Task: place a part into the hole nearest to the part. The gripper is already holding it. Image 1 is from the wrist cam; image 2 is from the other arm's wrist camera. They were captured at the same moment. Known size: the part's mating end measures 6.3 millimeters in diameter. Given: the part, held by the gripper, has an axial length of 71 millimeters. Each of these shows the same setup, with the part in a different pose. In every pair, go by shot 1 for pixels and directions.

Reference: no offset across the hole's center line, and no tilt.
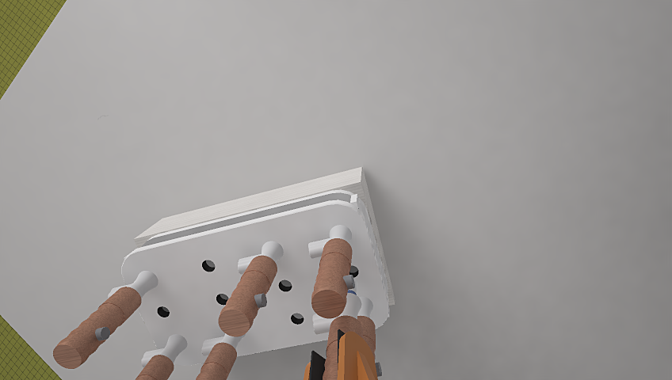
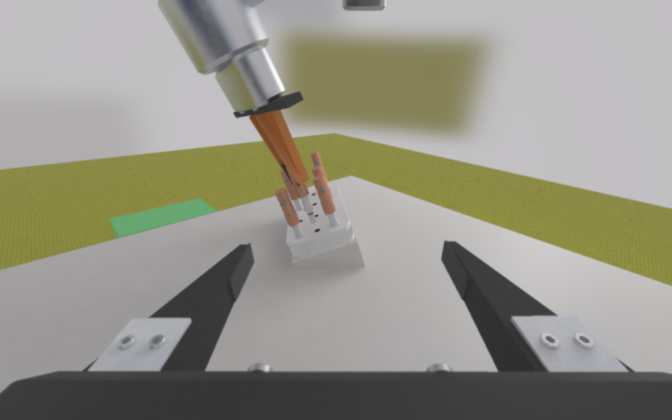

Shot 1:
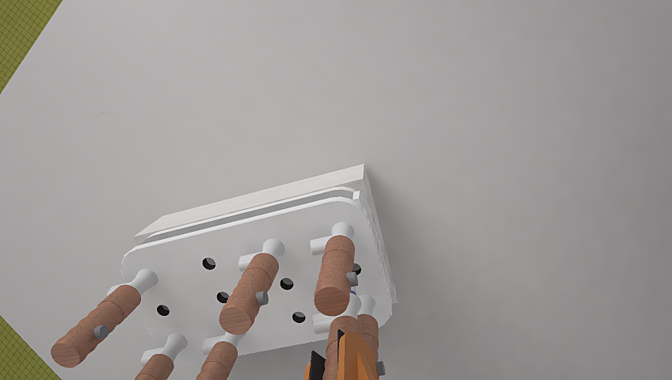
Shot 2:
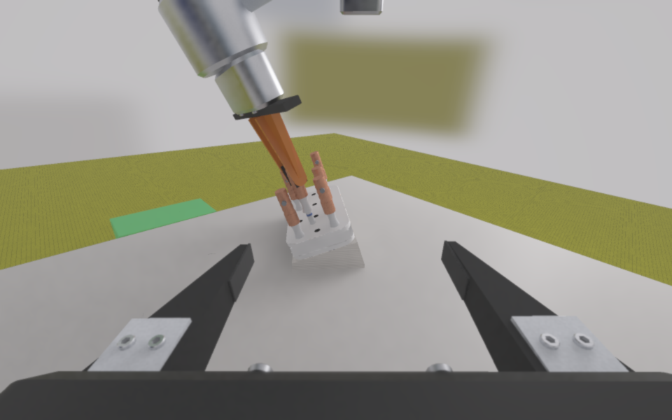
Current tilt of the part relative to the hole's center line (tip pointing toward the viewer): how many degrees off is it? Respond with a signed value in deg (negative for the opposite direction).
0
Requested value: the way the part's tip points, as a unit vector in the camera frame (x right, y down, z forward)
[0.09, -0.30, 0.95]
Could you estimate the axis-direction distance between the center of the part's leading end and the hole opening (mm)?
8.9

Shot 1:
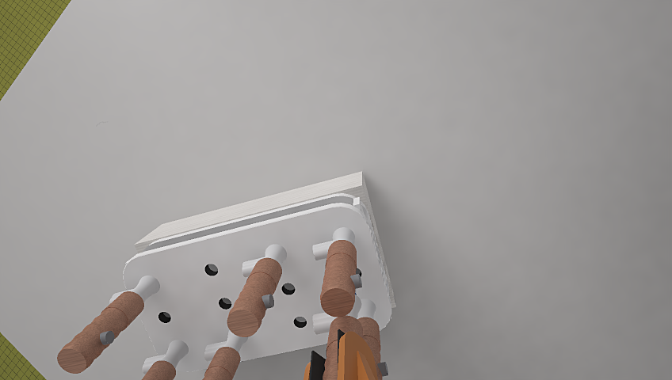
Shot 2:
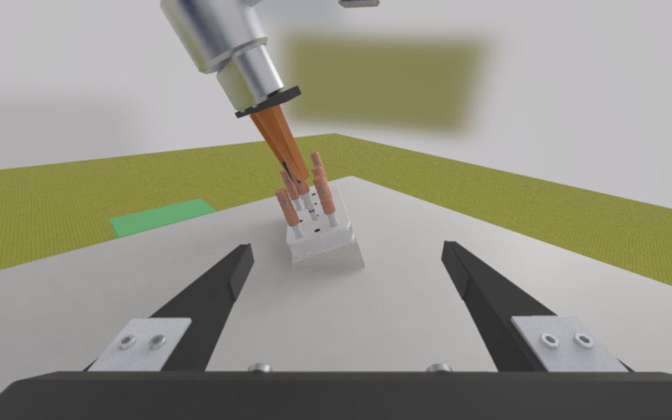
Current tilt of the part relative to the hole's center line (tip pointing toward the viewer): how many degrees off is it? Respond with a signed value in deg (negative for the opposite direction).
+2
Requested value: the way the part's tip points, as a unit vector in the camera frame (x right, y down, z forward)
[0.09, -0.30, 0.95]
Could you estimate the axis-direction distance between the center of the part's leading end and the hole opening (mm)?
12.1
